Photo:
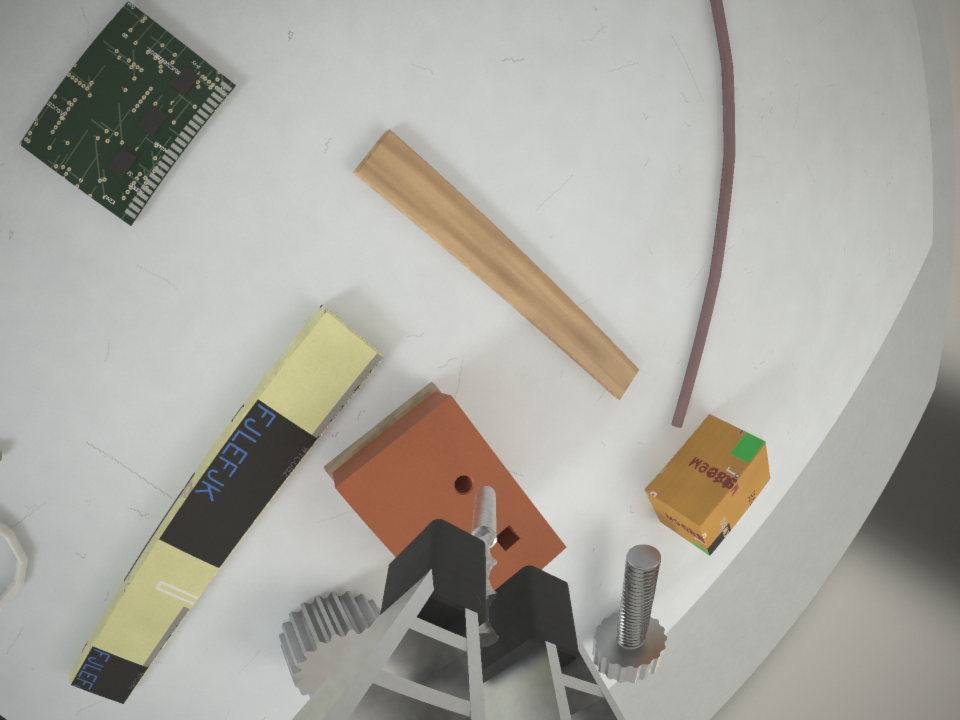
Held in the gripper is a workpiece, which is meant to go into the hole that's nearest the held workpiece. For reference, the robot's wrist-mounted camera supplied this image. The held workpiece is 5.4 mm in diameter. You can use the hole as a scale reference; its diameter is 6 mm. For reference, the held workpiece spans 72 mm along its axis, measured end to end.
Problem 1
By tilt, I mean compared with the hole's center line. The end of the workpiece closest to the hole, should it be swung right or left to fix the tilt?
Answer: It should be swung left.

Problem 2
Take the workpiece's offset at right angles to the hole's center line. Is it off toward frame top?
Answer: Yes

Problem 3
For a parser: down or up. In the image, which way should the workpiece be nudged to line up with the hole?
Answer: down

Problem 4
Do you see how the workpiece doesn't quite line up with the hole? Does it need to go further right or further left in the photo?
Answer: It needs to go further right.

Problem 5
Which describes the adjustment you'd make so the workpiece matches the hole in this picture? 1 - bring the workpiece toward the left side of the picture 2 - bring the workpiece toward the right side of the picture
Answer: 2

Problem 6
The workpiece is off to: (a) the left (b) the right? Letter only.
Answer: a

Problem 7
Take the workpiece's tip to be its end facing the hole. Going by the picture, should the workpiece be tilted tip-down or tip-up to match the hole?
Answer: tip-down
